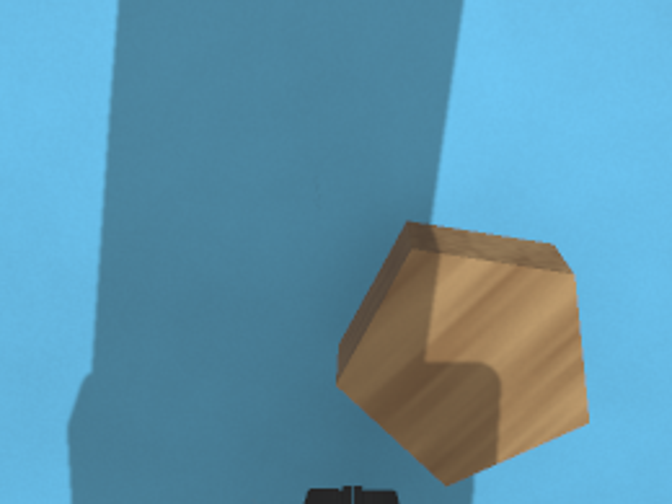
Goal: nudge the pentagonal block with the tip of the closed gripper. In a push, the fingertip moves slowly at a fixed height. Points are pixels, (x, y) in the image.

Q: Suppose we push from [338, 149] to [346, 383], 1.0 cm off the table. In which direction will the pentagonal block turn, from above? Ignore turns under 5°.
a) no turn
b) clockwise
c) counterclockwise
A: c
